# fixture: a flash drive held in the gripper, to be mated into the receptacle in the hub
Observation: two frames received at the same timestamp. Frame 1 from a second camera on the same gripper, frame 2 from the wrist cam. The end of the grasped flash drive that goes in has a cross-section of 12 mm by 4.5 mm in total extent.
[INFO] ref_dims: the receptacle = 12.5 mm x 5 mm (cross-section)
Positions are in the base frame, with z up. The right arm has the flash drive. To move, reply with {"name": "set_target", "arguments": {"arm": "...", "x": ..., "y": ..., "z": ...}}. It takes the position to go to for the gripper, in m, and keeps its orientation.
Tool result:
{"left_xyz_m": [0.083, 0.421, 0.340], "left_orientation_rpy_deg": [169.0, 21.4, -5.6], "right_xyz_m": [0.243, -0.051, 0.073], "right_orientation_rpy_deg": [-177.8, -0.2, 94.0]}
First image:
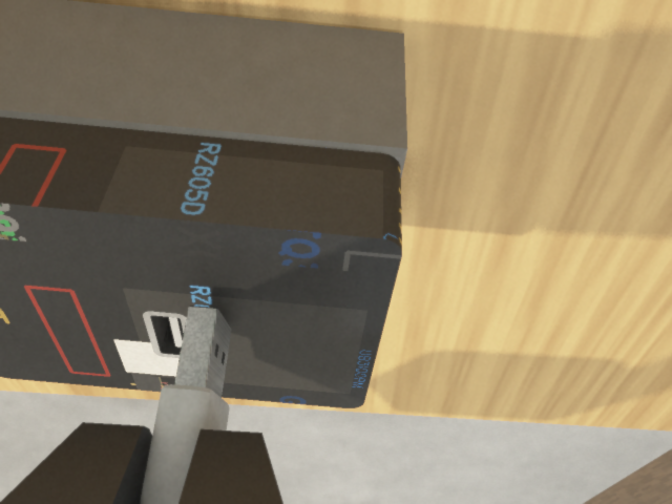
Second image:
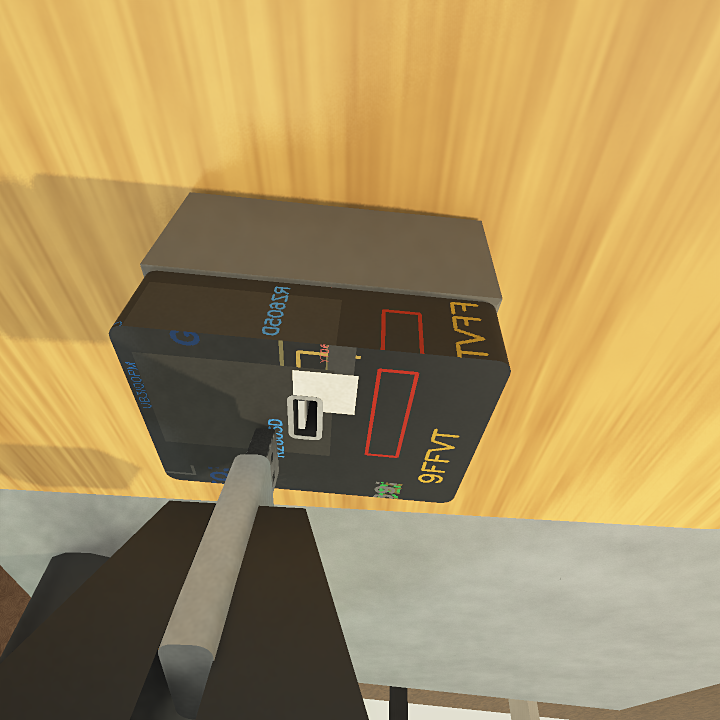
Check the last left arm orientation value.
[169.0, 21.4, -5.6]

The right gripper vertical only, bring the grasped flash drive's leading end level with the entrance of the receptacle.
{"name": "set_target", "arguments": {"arm": "right", "x": 0.243, "y": -0.051, "z": 0.071}}
